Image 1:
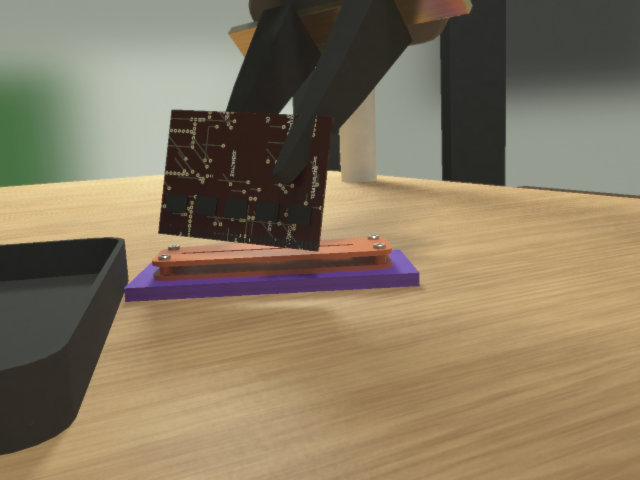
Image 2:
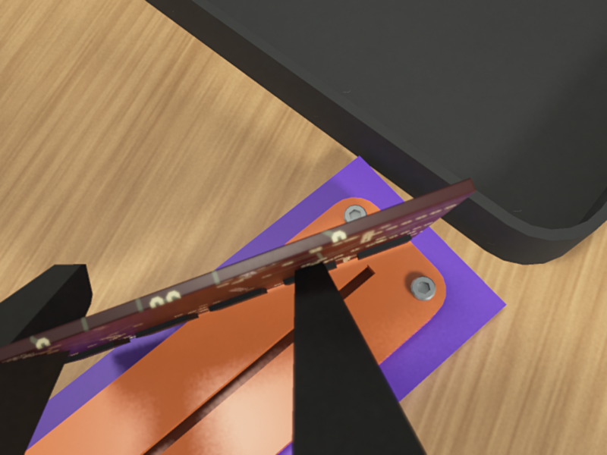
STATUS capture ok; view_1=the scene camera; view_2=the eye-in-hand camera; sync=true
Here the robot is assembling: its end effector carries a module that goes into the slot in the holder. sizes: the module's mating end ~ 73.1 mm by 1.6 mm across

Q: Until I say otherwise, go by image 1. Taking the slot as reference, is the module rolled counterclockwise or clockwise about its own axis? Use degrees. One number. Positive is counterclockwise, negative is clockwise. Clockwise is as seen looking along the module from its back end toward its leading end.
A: -21
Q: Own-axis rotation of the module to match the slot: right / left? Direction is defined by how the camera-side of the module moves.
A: right
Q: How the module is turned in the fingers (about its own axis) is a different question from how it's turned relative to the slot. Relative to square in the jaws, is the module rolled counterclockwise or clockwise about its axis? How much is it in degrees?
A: counterclockwise, 19°
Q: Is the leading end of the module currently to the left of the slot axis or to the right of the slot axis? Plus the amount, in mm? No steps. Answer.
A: left, 13.5 mm
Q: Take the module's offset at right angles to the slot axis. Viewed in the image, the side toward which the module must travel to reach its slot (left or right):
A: Right
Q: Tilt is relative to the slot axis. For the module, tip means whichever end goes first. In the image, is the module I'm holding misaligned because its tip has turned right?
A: No
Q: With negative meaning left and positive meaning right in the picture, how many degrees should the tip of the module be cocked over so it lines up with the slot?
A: 10°
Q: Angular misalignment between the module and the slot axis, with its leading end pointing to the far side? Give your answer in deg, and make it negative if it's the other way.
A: -9
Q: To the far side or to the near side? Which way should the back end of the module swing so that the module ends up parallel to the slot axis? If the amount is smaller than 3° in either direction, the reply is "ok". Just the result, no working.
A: near side
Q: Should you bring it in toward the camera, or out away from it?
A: Out away from it
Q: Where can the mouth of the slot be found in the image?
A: (267, 248)
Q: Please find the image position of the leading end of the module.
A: (235, 242)
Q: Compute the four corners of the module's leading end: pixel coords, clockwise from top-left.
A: (160, 234), (162, 234), (315, 251), (314, 251)
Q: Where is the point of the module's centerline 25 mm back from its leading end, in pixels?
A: (241, 182)
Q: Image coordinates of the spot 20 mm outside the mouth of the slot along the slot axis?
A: (265, 203)
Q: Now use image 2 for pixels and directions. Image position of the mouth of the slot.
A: (238, 380)
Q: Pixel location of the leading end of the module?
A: (247, 293)
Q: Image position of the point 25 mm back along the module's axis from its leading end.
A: (220, 294)
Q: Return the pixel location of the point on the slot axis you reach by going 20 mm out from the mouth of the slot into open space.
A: (218, 371)
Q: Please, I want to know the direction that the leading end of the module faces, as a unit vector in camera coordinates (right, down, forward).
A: [0.07, 0.11, 0.99]
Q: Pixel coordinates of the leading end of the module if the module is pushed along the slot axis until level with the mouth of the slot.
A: (251, 299)
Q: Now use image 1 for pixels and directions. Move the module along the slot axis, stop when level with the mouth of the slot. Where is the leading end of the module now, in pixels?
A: (236, 255)
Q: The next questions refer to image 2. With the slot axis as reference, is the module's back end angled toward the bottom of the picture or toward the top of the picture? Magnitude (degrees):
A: down, 13°
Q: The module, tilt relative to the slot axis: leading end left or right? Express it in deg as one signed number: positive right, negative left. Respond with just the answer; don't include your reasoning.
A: 1
